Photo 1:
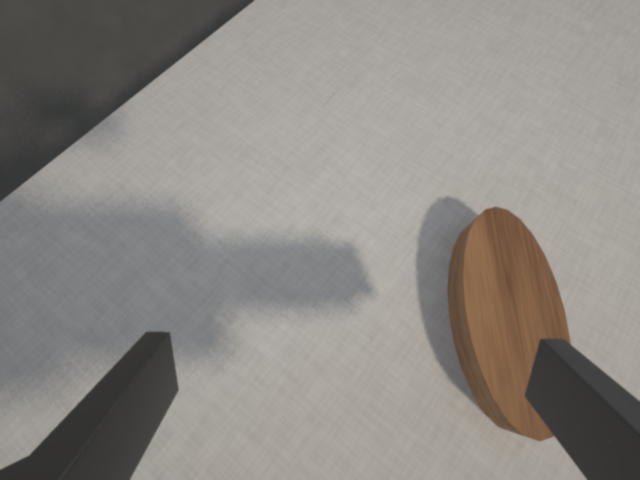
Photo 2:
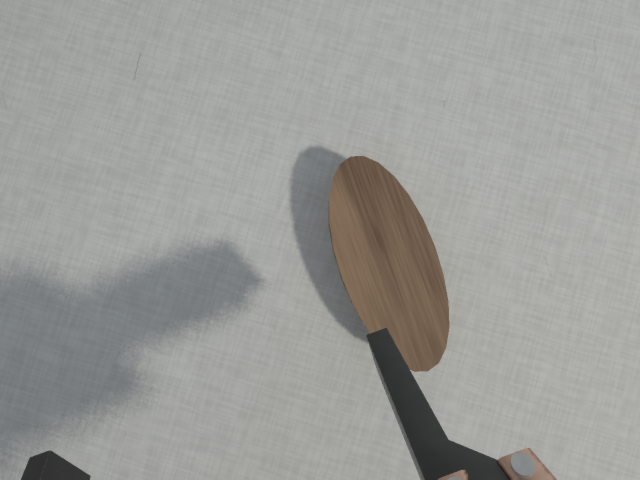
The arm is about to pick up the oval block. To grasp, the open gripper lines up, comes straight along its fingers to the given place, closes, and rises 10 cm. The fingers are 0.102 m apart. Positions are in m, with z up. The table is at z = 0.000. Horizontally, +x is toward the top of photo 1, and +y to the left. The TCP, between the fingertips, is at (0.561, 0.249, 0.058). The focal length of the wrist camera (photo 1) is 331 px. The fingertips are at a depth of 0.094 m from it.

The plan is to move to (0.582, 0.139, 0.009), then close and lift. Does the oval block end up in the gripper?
No.
